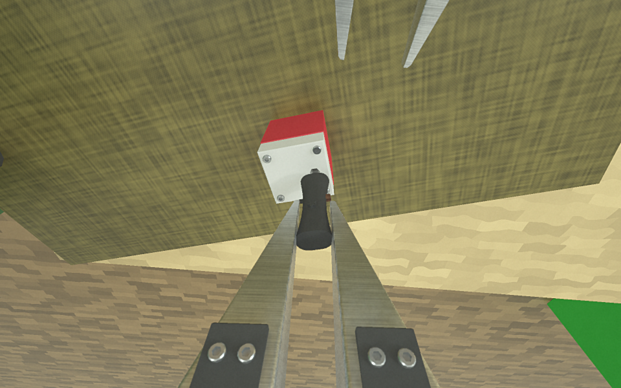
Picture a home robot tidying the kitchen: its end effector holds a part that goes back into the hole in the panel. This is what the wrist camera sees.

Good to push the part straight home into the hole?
Yes. It's lined up and straight, so guide it straight in.
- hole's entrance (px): (314, 172)
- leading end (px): (315, 175)
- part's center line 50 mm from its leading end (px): (314, 224)
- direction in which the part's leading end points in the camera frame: [0.02, -0.60, 0.80]
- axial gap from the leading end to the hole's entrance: 3.6 mm
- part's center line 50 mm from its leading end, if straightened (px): (313, 224)
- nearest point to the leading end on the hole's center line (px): (314, 175)
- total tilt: 0 deg
